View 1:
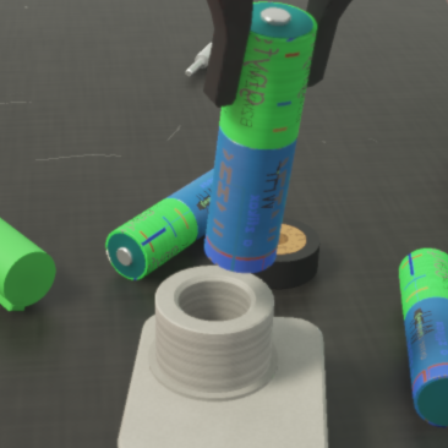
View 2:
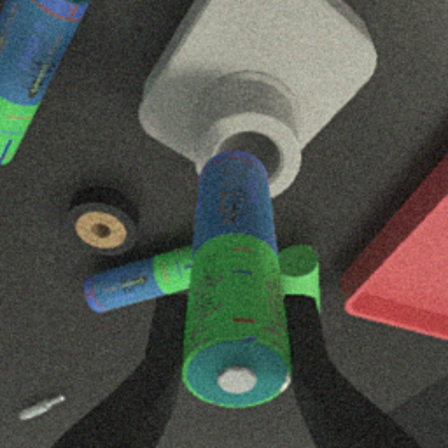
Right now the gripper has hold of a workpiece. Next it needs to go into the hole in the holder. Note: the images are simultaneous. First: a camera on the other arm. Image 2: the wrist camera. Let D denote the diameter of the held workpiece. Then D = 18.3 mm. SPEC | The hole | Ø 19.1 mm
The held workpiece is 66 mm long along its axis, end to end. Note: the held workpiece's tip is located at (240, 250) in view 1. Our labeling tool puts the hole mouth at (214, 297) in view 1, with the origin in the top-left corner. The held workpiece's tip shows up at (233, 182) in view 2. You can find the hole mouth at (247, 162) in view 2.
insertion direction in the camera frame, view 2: [-0.01, -0.77, 0.63]
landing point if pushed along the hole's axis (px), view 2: (233, 148)
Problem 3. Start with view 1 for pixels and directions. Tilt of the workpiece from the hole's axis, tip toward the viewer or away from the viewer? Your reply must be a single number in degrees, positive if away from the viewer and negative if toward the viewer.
8
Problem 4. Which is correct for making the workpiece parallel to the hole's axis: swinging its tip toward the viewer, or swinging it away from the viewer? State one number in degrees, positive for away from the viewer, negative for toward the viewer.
-8
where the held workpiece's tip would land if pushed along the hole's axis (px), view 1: (238, 301)
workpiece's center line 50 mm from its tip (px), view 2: (235, 312)
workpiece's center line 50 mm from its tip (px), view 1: (266, 79)
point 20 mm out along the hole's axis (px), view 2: (249, 207)
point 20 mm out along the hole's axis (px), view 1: (216, 231)
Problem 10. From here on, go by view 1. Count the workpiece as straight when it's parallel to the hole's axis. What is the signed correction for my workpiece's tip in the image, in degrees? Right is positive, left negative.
5°
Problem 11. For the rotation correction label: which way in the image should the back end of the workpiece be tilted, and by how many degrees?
Left, 5°
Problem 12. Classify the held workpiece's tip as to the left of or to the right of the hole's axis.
right
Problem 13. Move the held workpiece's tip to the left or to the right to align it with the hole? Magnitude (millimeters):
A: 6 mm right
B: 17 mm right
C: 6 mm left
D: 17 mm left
C
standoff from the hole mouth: 16 mm
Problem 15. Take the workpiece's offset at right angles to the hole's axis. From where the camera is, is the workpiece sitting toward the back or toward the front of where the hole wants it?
front
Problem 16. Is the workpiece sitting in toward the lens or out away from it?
in
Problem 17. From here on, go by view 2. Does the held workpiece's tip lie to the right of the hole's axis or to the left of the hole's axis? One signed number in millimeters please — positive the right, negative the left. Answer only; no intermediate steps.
-4
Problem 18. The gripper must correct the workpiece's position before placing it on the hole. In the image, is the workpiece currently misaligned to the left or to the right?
To the left
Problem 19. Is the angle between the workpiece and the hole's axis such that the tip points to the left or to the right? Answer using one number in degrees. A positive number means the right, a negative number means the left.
-1
